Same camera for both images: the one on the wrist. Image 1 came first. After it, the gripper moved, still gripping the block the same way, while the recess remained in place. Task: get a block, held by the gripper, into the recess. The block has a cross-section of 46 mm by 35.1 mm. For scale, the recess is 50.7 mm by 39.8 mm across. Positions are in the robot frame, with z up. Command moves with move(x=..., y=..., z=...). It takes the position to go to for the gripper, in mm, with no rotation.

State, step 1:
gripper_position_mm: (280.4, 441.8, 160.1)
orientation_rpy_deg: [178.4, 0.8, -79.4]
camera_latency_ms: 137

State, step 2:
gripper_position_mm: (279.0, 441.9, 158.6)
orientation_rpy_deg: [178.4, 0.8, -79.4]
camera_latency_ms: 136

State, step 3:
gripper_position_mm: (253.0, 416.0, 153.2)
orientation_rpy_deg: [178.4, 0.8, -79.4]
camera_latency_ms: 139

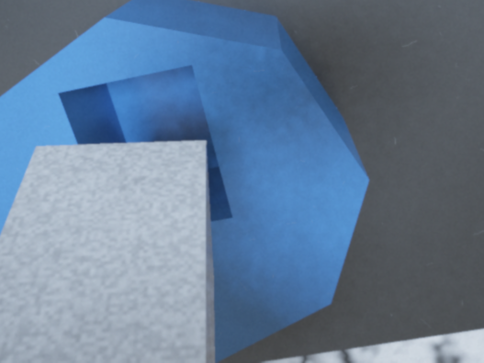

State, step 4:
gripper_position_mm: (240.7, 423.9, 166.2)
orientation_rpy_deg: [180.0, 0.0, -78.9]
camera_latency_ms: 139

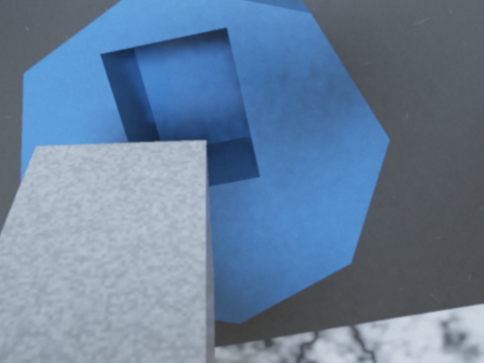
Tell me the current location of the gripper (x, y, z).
(240.7, 423.9, 166.2)
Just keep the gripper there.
move(x=240.7, y=423.9, z=166.2)
